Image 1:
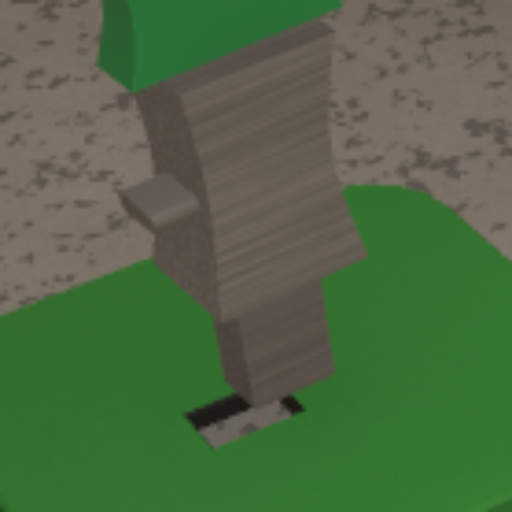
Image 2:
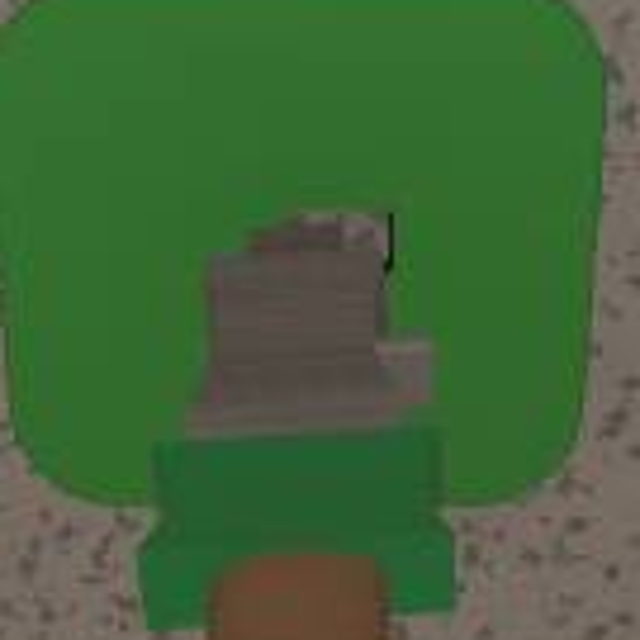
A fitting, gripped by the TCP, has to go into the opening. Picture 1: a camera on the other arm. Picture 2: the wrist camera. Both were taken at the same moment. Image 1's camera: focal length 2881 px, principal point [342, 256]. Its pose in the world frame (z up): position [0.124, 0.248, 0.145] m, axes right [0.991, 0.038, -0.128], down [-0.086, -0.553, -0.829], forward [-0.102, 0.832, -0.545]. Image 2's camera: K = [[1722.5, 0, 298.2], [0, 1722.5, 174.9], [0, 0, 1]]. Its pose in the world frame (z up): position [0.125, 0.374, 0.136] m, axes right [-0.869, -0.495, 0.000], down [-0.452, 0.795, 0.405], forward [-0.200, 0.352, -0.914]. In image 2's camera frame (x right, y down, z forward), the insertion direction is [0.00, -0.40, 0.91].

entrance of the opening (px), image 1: [244, 412]
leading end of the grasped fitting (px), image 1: [280, 379]
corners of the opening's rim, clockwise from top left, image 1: [186, 414], [273, 378], [302, 409], [213, 446]
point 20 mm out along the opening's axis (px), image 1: [203, 188]
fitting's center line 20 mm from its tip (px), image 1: [241, 154]
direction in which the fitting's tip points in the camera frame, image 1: [0.13, 0.83, 0.54]
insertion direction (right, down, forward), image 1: [0.13, 0.83, 0.54]
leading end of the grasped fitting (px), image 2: [298, 251]
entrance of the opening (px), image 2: [341, 242]
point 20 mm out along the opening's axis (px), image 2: [348, 375]
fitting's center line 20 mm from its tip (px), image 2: [298, 387]
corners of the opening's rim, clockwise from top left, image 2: [292, 213], [391, 213], [389, 270], [292, 270]
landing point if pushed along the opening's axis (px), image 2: [298, 242]
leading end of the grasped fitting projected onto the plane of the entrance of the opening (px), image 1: [283, 395]
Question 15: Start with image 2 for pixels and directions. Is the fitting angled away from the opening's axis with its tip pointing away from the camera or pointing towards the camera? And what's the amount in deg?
0°
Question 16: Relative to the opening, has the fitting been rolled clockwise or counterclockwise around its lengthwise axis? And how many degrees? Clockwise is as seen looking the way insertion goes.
4° counterclockwise
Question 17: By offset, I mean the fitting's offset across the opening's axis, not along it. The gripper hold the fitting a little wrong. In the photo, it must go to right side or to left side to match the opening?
Right side
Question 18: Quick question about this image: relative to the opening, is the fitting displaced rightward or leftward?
It's displaced leftward.
